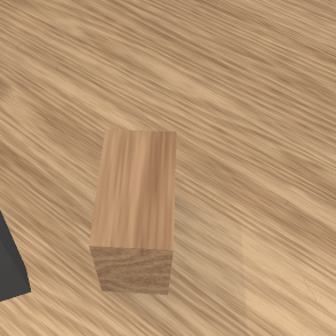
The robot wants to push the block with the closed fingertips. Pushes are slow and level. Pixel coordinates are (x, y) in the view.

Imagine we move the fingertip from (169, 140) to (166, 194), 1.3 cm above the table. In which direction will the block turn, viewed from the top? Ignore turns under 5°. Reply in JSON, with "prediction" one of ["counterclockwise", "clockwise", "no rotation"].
{"prediction": "clockwise"}
